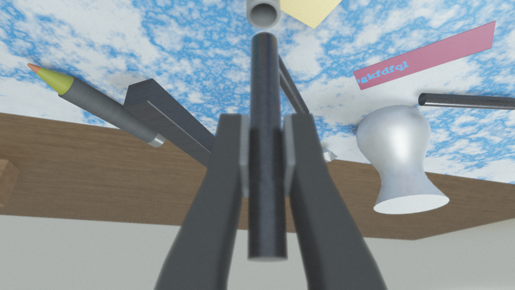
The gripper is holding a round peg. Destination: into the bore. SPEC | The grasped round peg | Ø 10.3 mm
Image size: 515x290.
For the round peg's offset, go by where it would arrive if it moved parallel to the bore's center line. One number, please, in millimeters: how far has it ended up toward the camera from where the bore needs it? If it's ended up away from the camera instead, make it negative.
-4.1 mm
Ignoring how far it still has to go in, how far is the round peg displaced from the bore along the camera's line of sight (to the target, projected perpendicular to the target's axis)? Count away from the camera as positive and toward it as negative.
+4.1 mm
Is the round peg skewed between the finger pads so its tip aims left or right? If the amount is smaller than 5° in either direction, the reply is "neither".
neither
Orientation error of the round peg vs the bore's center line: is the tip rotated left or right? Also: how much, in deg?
0°
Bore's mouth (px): (263, 15)
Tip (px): (264, 43)
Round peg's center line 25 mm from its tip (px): (265, 95)
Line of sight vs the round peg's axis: 42°
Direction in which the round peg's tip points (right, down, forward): [0.00, -0.88, 0.47]
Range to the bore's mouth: 12.1 cm
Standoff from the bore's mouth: 10.4 mm
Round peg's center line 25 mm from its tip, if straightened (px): (265, 95)
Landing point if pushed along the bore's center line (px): (263, 24)
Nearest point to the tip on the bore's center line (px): (263, 34)
